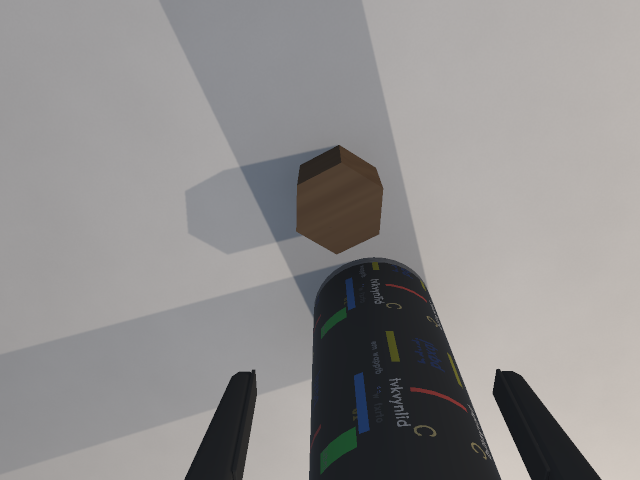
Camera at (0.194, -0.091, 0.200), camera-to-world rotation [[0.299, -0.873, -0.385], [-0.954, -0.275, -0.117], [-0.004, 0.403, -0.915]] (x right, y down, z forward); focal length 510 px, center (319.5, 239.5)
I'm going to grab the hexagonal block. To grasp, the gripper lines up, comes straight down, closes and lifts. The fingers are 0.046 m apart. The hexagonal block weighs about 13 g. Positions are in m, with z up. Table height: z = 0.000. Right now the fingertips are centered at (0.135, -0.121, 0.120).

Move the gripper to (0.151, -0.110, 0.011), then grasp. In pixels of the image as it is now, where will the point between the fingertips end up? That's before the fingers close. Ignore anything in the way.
(333, 150)

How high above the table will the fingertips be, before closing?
0.011 m

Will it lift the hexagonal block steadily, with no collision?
No

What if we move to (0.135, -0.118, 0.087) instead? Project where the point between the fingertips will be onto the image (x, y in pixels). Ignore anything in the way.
(352, 292)
